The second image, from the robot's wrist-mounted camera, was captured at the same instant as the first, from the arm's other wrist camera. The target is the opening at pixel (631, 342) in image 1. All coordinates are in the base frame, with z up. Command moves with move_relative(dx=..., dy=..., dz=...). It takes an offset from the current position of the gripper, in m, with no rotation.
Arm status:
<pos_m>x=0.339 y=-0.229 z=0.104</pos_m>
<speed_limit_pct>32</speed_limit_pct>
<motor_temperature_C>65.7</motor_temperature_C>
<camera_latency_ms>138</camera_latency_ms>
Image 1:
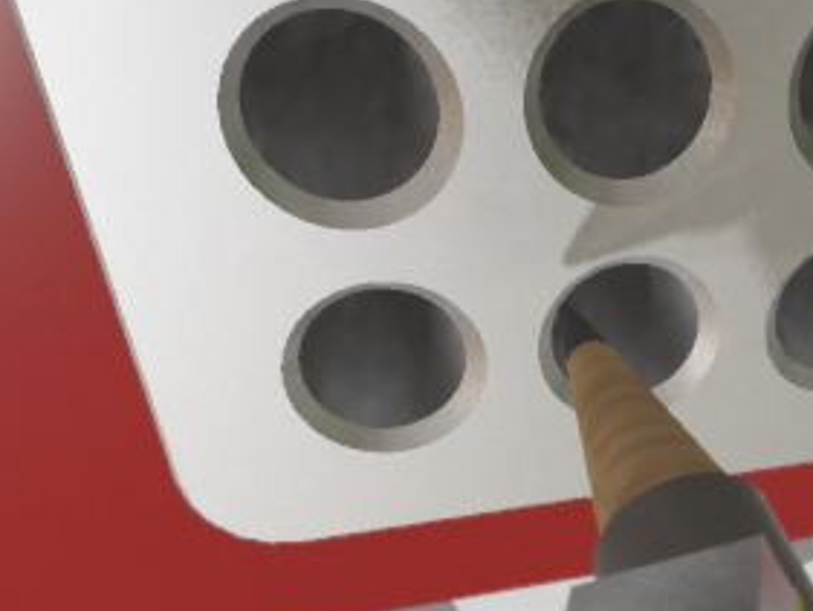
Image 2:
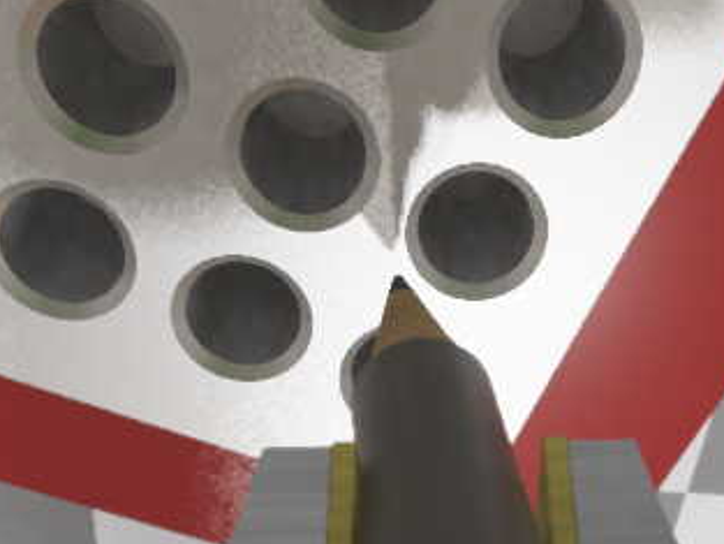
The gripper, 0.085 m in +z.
move_relative(dx=0.000, dy=0.000, dz=0.085)

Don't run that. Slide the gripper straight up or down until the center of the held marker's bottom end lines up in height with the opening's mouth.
move_relative(dx=0.000, dy=0.000, dz=-0.006)
